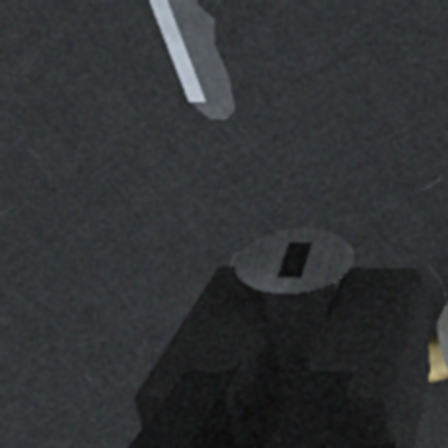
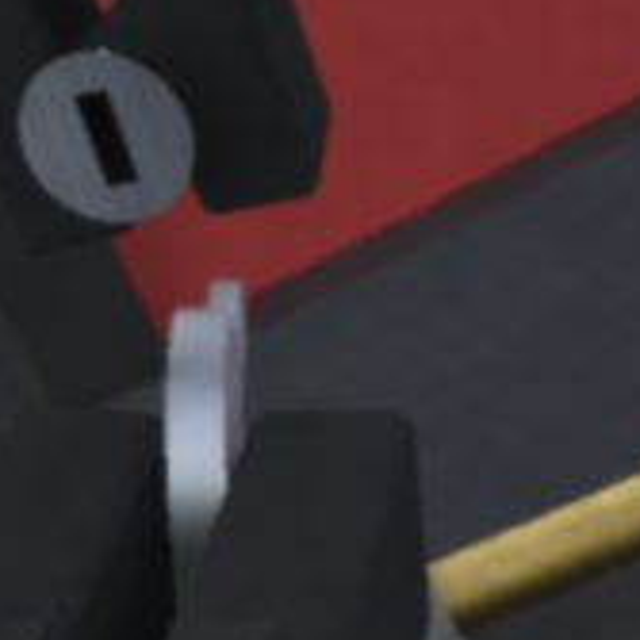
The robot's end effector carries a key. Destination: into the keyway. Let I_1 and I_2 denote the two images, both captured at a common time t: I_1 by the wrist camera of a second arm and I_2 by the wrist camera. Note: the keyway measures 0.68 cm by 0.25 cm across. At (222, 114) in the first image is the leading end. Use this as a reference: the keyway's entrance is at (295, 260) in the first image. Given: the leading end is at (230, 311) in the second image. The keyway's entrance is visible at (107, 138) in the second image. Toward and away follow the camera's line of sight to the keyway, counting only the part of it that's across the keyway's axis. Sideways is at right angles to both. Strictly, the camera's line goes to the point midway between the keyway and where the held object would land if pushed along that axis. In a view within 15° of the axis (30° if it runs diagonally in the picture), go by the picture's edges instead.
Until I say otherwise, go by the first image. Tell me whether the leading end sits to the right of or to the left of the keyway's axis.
left

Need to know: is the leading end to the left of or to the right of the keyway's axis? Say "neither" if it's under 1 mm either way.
left

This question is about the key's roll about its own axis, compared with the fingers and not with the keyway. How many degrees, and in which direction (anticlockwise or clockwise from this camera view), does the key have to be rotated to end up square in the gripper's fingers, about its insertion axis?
4°, anticlockwise

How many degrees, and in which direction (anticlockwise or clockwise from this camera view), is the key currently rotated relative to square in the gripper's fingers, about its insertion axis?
4°, clockwise

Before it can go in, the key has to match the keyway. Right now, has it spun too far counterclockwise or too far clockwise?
clockwise

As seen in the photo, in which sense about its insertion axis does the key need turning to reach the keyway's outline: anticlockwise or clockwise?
anticlockwise

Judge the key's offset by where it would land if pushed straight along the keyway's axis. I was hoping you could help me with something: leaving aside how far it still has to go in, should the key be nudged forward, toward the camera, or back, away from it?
forward

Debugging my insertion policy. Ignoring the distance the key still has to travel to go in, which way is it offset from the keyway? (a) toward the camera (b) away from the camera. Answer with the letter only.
b

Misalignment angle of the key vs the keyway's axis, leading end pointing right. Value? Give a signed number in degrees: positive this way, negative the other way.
8
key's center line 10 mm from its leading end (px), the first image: (187, 20)
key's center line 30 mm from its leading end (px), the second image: (212, 486)
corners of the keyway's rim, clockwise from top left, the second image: (72, 95), (106, 88), (140, 181), (107, 188)
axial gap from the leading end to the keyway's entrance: 11.0 mm
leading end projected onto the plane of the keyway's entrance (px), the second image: (256, 255)
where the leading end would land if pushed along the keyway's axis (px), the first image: (243, 208)

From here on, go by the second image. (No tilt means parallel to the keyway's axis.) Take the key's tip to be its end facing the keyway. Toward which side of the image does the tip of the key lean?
Left

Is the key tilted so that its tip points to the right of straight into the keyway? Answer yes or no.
no
